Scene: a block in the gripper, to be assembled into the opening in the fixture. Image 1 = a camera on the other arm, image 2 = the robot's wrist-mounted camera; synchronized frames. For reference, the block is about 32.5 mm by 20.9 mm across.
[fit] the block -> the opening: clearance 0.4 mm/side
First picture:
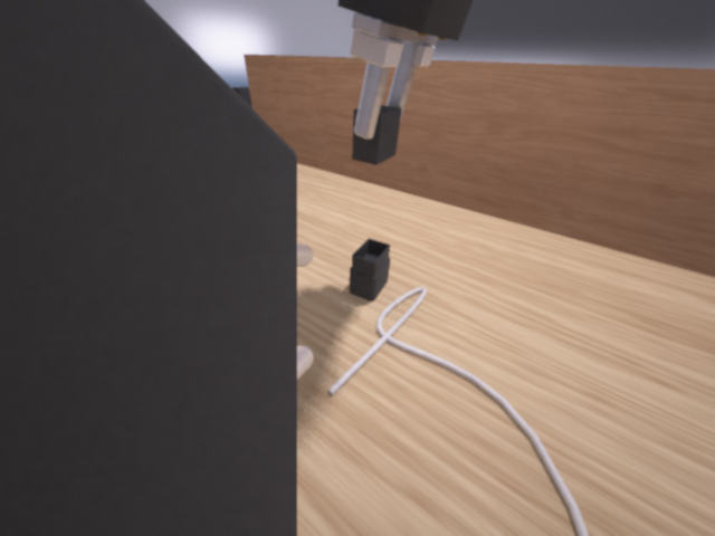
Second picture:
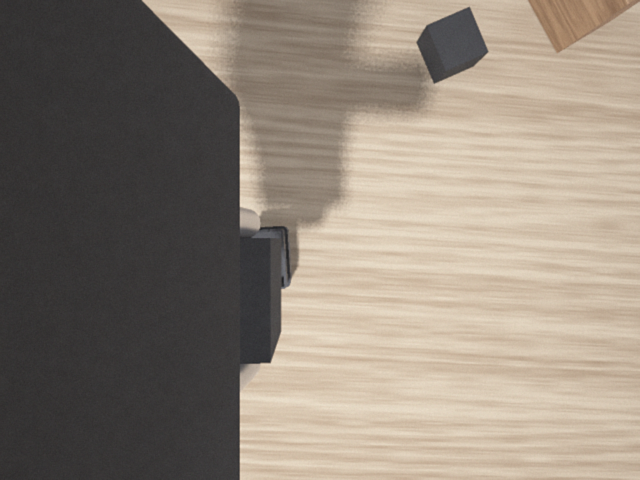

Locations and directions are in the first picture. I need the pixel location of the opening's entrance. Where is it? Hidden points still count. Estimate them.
x=371, y=249
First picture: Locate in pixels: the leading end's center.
x=374, y=157
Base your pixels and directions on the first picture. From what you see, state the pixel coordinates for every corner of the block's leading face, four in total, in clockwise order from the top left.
x=351, y=159, x=372, y=149, x=395, y=155, x=376, y=165
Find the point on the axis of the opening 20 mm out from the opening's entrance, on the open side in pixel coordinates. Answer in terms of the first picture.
x=373, y=231
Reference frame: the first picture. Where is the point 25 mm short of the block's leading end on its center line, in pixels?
x=377, y=121
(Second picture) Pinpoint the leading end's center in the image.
x=252, y=284
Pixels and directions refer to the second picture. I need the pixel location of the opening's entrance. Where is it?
x=264, y=260
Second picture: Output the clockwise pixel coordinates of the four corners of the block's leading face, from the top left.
x=222, y=238, x=281, y=238, x=281, y=330, x=222, y=330
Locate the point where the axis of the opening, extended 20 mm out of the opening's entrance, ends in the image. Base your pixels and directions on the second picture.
x=260, y=263
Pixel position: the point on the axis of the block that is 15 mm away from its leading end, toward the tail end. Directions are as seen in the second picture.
x=243, y=290
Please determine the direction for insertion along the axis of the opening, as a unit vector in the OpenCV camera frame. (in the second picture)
[-0.05, -0.03, 1.00]
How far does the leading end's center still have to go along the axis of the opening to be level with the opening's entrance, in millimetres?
83 mm
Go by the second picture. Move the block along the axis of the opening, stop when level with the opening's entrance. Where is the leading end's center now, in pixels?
x=272, y=262
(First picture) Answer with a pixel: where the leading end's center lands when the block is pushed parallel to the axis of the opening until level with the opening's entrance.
x=368, y=247
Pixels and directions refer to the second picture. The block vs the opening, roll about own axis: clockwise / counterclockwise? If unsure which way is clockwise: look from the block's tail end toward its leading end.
clockwise
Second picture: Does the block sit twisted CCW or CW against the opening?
It sits twisted 4° CW.
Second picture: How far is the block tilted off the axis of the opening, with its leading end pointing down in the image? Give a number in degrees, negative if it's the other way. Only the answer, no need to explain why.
+1
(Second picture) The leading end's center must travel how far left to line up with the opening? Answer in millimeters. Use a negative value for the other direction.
+5
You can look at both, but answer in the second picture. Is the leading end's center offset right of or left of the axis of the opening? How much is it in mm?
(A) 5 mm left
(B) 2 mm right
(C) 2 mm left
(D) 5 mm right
D
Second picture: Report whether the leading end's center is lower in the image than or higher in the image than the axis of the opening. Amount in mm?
lower, 2 mm
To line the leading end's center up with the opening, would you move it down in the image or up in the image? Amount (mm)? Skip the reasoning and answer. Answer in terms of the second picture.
up, 2 mm
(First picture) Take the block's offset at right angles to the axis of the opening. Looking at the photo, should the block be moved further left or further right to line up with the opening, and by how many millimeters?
Further right, 3 mm
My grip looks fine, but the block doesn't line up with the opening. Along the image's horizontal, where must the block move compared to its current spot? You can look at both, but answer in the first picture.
To the right of it.
